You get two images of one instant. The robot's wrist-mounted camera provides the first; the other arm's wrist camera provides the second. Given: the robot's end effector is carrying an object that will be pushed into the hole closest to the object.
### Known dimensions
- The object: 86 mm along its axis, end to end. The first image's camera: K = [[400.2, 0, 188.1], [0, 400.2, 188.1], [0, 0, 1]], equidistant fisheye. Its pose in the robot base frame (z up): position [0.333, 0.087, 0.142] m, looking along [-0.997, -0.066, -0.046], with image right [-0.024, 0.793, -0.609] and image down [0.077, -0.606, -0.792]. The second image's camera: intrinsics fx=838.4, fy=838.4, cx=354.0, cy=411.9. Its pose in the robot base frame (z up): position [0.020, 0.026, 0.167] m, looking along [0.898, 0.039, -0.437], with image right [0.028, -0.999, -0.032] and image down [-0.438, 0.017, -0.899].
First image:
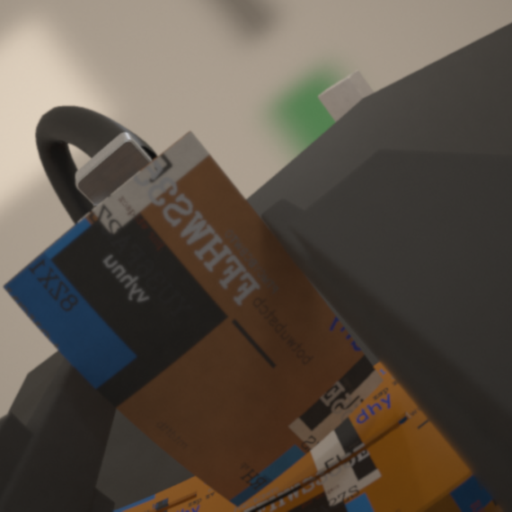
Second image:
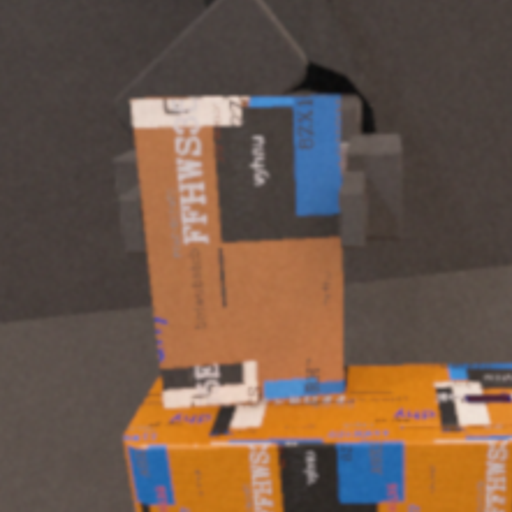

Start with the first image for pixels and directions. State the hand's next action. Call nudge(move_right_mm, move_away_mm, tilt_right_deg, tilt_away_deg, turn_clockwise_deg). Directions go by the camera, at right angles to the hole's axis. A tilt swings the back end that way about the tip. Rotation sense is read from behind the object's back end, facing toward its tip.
nudge(-3.7, -6.1, 2, 1, 13)

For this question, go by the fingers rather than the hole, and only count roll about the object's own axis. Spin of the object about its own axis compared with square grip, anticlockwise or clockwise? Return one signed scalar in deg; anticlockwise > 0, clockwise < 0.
13.1
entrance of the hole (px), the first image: (319,474)
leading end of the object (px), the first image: (313,447)
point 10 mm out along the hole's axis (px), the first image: (301,456)
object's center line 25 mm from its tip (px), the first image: (262,397)
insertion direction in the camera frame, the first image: [0.61, 0.79, 0.05]
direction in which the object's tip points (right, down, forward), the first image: [0.63, 0.77, 0.07]
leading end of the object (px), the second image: (255,400)
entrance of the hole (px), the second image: (266,402)
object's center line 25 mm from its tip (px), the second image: (251,321)
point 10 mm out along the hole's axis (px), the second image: (263,373)
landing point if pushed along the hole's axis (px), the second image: (256,412)
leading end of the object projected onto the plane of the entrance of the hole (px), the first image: (319,454)

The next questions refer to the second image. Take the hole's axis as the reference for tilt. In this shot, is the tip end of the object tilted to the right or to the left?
It's tilted to the left.

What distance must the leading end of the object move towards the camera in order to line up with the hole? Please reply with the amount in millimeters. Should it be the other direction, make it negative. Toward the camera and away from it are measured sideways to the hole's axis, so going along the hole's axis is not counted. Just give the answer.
-6.5

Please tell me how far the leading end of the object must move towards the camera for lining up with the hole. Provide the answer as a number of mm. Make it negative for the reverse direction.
-6.5
